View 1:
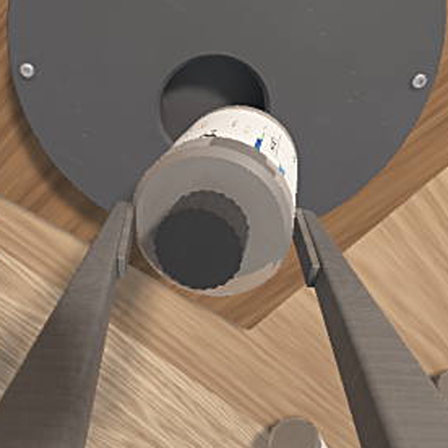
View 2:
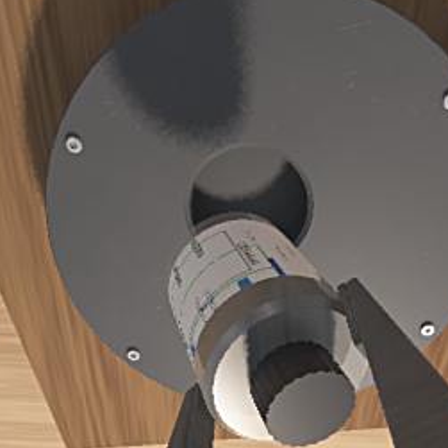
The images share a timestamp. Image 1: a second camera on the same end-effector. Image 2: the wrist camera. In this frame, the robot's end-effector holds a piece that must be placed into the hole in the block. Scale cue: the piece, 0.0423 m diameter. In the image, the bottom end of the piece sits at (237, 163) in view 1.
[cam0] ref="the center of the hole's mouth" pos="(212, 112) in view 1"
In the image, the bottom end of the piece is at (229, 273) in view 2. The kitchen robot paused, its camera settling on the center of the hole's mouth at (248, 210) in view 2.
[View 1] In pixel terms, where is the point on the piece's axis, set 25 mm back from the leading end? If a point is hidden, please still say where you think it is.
(227, 186)
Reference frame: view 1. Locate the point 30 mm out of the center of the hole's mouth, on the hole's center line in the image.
(214, 142)
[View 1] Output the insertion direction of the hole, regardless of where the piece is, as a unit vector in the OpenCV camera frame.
[0.01, -0.56, 0.83]
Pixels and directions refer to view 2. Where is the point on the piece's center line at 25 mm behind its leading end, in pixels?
(251, 311)
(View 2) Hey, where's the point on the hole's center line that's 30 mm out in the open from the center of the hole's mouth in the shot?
(248, 241)
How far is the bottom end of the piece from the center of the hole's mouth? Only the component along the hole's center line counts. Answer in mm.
45 mm
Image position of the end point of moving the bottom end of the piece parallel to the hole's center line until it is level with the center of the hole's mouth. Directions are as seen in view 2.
(232, 221)
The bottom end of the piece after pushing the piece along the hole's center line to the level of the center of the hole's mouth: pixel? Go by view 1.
(229, 114)
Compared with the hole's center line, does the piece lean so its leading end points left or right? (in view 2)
left
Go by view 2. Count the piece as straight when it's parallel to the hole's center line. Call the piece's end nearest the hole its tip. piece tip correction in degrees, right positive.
17
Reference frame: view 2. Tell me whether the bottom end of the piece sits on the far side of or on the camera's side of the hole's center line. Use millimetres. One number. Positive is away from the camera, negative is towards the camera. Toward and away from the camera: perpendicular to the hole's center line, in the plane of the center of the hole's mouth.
5
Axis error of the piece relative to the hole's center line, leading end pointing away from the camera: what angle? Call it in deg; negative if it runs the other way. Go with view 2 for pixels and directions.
1
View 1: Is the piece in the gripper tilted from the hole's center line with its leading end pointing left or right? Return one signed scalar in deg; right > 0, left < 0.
11
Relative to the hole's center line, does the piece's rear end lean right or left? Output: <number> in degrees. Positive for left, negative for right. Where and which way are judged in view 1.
11
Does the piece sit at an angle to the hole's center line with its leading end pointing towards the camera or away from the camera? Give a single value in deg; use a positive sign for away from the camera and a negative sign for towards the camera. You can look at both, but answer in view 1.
13
